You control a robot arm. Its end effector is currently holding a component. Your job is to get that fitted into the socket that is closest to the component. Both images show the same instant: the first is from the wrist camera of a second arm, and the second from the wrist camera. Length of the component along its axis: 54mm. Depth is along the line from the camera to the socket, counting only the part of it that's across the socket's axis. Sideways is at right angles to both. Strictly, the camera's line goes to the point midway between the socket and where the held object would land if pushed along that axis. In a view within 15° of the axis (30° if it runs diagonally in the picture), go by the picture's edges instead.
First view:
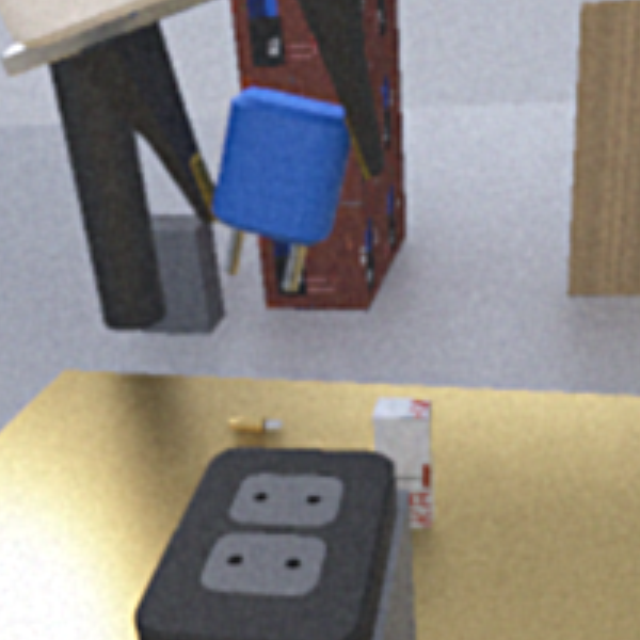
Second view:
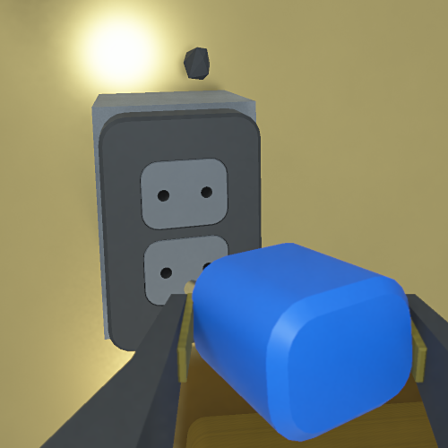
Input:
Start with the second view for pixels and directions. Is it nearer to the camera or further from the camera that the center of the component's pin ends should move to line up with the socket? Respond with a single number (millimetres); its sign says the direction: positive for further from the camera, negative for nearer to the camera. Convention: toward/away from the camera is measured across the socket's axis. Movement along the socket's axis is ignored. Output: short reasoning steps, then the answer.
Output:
The second view: tip at x=221, y=279, socket at x=185, y=193
The first view: tip at x=260, y=281, socket at x=287, y=498
Let g be the gap along the axis, d the offset away from the second view's camera, and s the offset to the right in the second view
s ≈ -0.6 mm
In the second view it looks 26.1 mm out along the axis: 0.3 g + 0.95 d = 26.1
In the first view it looks 66.8 mm out along the axis: 0.83 g - 0.56 d + 0.06 s = 66.8
Solving: g = 81.7 mm, d = 1.7 mm
Answer: -1.7
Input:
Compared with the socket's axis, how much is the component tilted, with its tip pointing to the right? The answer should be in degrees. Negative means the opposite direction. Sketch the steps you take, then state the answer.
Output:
Tip at x=221, y=279
50 mm back along its center line: x=340, y=351
If it were straight, that would be at x=275, y=400
The difference has a component of 80.4 px to the right
At about 5.34 px/mm, that's 80.4 / 5.34 = 15.1 mm
Its tail end leans asin(15.1 / 50) = 18° that way, so its tip points to the left
Answer: -18
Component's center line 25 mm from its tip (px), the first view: x=276, y=202
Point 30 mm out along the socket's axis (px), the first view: x=278, y=424
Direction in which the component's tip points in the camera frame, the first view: [-0.19, 0.88, 0.44]
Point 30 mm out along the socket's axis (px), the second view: x=195, y=215
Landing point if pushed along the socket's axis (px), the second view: x=185, y=197
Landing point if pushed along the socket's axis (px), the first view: x=286, y=501
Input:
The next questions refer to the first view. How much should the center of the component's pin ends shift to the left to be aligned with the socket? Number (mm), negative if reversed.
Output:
-0.5
